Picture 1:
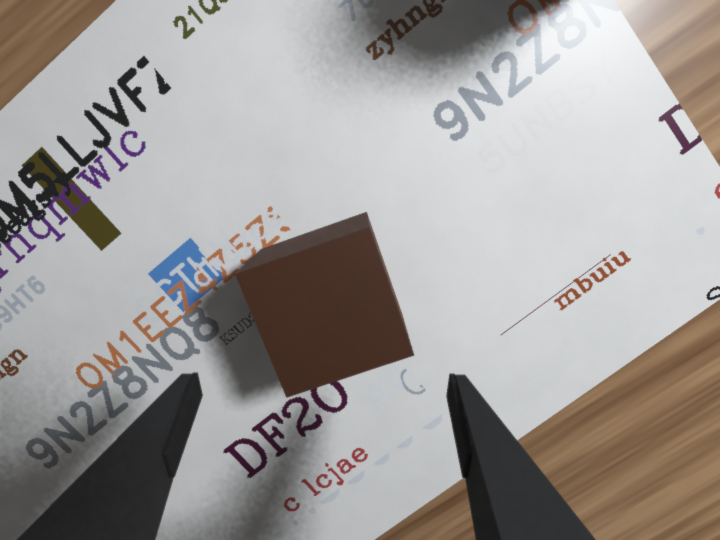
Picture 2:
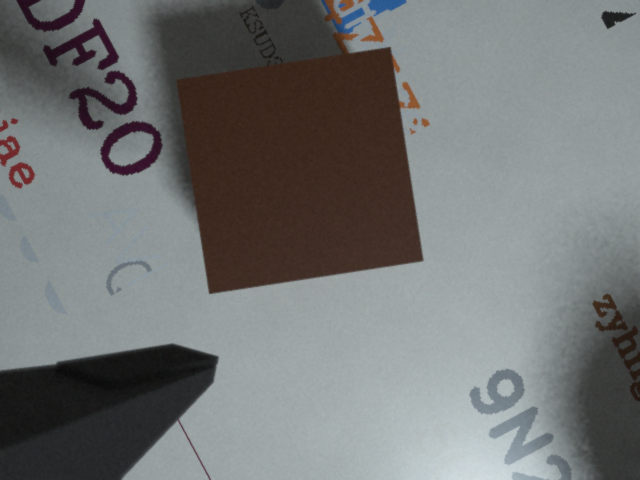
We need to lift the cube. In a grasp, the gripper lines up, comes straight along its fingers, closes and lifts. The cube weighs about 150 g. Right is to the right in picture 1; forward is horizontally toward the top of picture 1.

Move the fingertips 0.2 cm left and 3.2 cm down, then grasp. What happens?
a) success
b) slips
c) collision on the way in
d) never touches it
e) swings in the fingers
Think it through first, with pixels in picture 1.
Open fingertips: (221, 346) and (428, 347)
Their height above the table: 6.2 cm
Way in: clear.
Between the pads: nothing. They close 0.5 cm short of it.
Answer: d

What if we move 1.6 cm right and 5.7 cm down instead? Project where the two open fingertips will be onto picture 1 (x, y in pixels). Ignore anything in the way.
(277, 325) and (461, 326)

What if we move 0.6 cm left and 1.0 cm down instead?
(192, 370) and (424, 371)
